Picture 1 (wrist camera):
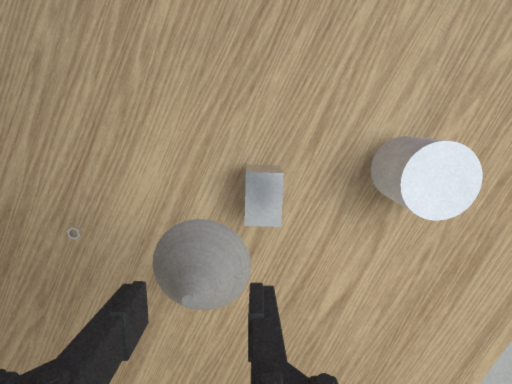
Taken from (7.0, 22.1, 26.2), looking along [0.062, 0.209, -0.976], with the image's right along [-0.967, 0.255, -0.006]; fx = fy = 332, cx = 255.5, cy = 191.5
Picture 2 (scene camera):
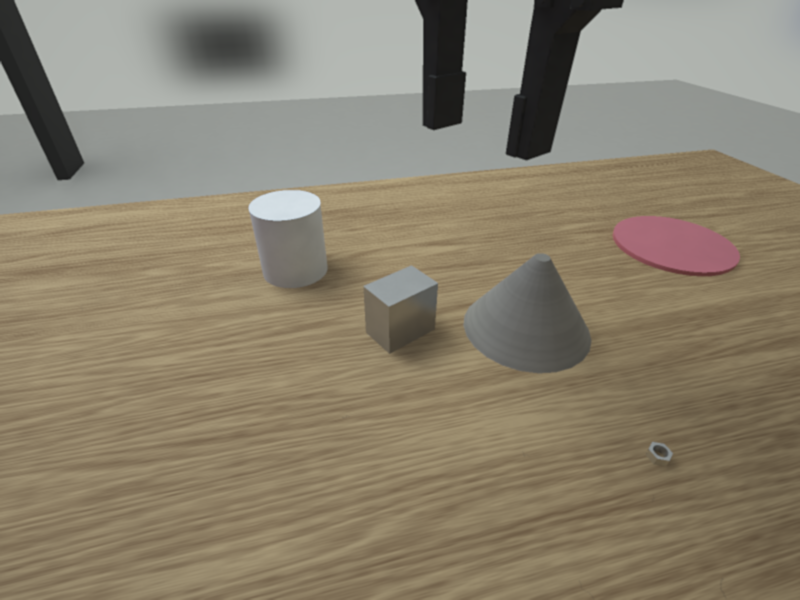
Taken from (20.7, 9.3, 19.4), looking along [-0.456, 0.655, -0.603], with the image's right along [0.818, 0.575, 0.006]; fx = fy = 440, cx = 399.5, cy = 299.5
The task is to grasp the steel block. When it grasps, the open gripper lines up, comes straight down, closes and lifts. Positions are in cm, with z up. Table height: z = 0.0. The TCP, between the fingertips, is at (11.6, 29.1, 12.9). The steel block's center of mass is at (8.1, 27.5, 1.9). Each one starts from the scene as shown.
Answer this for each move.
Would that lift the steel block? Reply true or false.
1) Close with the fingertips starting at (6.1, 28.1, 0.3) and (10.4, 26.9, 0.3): true
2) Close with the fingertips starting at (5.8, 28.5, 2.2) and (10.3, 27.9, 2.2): true
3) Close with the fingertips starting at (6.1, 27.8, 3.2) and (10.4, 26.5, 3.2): true
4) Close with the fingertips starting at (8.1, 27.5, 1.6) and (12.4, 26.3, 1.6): false
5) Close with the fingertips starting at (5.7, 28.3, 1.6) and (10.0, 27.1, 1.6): true
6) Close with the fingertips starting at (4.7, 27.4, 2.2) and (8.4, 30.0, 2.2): false
